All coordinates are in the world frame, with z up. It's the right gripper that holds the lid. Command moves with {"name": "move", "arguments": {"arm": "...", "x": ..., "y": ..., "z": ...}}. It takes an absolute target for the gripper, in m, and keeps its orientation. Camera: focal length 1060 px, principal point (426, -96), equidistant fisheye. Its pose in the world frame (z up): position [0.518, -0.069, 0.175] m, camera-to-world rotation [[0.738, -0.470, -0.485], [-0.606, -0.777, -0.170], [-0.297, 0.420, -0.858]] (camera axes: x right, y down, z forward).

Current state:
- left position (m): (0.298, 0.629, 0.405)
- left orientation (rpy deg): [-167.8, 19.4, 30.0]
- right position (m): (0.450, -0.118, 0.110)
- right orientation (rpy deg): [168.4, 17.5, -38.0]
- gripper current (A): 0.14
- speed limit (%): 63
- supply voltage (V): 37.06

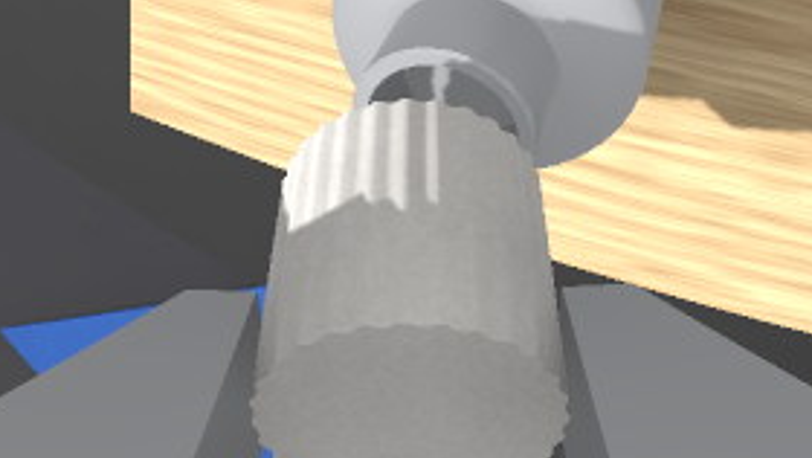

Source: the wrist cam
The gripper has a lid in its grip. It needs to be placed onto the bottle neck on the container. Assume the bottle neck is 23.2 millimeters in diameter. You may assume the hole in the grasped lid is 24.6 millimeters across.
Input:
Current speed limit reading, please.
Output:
63%
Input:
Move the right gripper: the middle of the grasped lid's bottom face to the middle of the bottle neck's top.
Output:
{"name": "move", "arguments": {"arm": "right", "x": 0.451, "y": -0.117, "z": 0.098}}
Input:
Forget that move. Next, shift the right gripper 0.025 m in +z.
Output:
{"name": "move", "arguments": {"arm": "right", "x": 0.450, "y": -0.118, "z": 0.135}}
